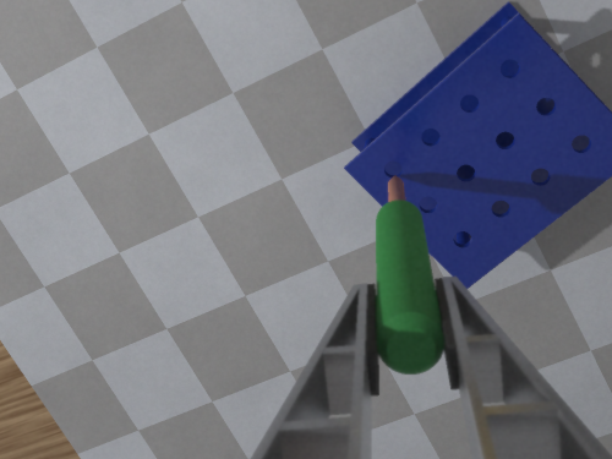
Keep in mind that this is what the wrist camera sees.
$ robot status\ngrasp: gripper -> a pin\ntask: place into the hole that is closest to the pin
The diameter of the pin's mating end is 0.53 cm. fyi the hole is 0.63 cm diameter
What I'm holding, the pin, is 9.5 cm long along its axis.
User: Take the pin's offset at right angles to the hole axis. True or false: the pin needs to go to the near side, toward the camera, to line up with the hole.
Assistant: True
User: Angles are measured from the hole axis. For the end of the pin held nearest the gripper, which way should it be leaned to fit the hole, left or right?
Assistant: left
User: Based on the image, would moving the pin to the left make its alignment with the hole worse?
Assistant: No
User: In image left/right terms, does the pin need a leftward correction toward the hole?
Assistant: Yes
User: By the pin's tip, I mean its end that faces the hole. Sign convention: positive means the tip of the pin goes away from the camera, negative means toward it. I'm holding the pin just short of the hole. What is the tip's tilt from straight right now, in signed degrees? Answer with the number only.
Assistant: 5
